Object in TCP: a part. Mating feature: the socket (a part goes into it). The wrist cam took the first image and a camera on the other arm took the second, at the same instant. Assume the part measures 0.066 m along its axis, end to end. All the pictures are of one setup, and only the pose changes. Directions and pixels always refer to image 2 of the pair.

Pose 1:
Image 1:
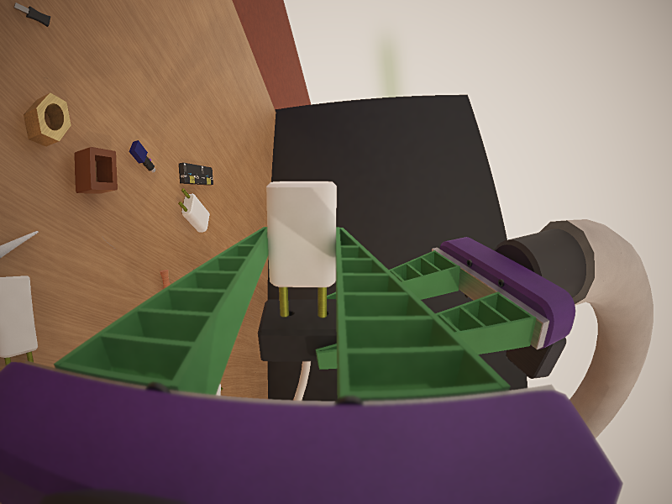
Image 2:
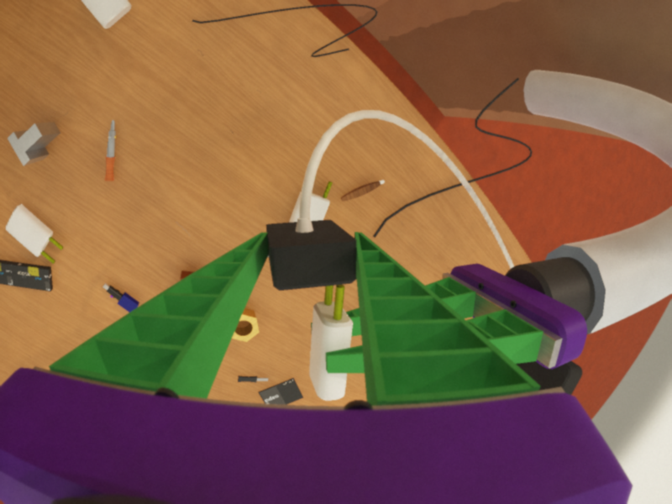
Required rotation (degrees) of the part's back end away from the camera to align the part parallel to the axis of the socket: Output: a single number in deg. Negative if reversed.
+1

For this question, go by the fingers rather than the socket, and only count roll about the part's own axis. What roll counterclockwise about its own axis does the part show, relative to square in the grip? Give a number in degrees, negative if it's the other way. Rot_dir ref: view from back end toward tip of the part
0

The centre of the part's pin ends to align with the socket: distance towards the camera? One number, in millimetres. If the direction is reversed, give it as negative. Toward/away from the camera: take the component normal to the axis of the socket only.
+3.7

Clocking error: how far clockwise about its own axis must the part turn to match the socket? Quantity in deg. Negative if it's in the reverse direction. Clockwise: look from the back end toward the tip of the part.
-3
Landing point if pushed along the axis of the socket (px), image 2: [334, 265]
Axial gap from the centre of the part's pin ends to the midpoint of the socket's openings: 7.2 mm

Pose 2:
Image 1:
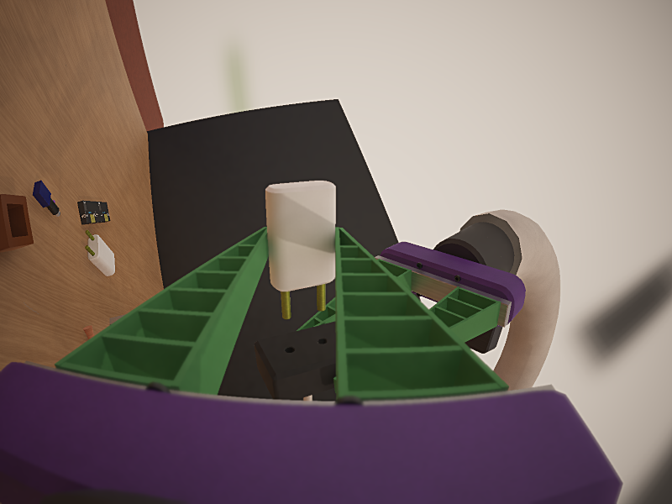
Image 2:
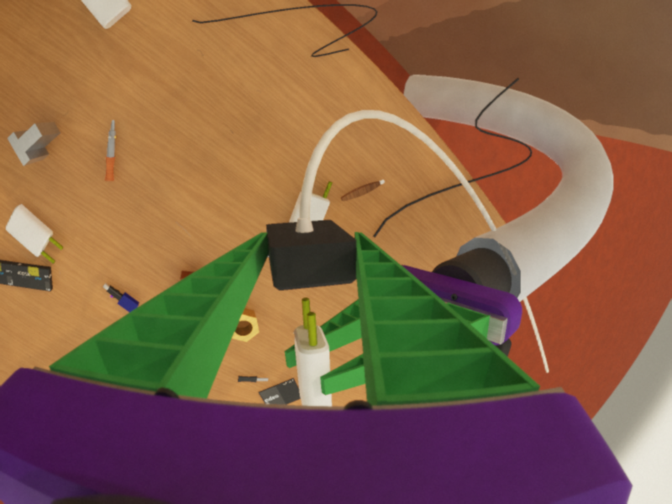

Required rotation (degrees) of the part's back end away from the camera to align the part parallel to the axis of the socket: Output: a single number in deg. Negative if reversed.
0

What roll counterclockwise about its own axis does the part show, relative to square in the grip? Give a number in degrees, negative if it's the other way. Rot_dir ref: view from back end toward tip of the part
+27

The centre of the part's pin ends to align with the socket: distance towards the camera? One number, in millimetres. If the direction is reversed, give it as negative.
+0.3

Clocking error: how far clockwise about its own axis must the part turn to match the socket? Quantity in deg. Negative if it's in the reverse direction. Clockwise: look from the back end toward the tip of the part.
0
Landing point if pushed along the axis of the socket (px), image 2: [306, 268]
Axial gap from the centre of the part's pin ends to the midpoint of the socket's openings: 19.8 mm

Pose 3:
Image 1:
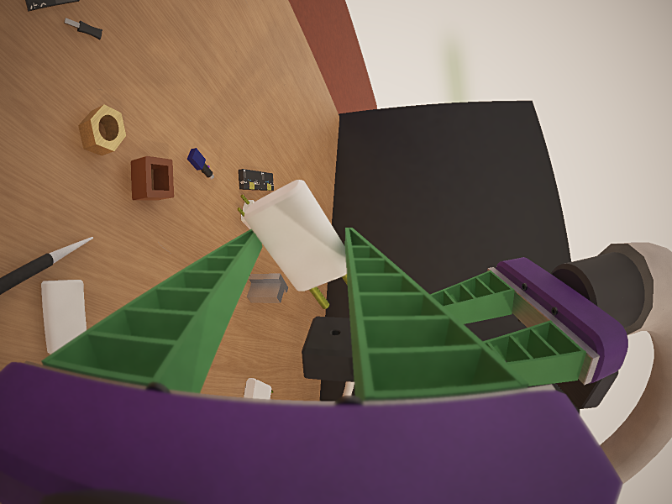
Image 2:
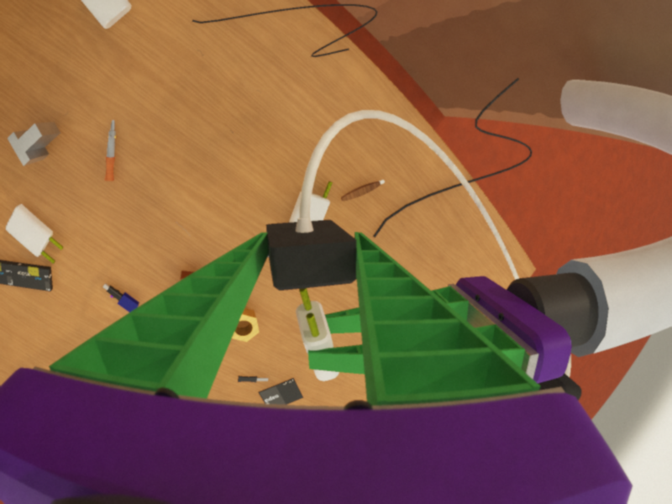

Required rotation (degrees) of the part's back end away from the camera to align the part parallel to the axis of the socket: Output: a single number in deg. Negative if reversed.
-28

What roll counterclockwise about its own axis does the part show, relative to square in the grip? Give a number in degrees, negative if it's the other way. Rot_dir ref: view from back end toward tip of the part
-5

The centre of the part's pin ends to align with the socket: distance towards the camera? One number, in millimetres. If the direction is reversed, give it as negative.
+5.6

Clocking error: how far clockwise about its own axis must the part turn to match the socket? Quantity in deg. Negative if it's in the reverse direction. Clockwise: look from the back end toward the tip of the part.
0
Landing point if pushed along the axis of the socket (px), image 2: [304, 265]
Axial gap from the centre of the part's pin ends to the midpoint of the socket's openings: 19.8 mm
